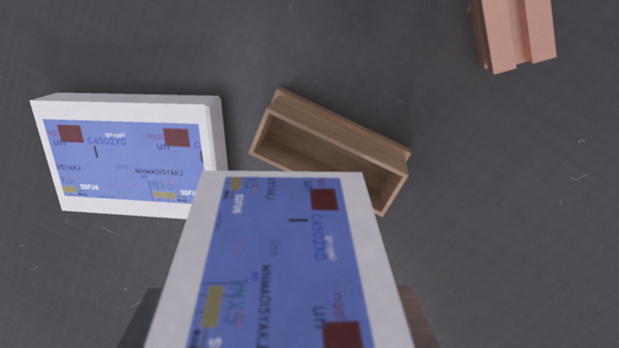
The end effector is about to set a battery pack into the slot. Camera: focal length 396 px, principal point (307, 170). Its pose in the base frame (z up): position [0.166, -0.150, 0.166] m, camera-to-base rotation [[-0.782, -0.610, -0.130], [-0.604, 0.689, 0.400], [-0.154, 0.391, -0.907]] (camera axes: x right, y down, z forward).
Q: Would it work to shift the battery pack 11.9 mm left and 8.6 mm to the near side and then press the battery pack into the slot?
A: No. That move goes the wrong way. Swing the battery pack's back end 14 deg left and 5 deg to the near side, pivoting on its tip. Turn it 21 deg clockwise, as seen from its back end. Shift the battery pack 11.9 mm right and 8.6 mm to the near side. Then push it straight in.
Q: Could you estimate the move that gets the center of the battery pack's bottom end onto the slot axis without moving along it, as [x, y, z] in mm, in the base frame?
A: [-8.6, -11.8, 0.0]
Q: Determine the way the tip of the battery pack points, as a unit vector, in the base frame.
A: [0.25, -0.01, -0.97]
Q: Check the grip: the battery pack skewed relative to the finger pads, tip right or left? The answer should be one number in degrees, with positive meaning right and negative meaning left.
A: 0
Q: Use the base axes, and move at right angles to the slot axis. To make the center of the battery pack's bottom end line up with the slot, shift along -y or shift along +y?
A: -y
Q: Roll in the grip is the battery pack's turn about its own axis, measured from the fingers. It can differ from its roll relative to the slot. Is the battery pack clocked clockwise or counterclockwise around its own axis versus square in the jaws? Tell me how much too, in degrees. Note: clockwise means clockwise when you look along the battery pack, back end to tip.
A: 0 deg
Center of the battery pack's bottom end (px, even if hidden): (283, 188)
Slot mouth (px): (326, 164)
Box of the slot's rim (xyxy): [253, 113, 403, 212]
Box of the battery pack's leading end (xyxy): [207, 171, 357, 204]
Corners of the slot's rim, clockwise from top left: (268, 113), (403, 176), (381, 212), (253, 152)
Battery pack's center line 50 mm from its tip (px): (281, 300)
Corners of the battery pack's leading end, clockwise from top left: (207, 171), (357, 173), (353, 204), (211, 203)
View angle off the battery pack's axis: 35 deg
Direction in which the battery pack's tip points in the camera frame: [-0.05, -0.54, 0.84]
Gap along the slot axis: 15.7 mm
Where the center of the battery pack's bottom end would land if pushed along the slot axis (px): (291, 171)
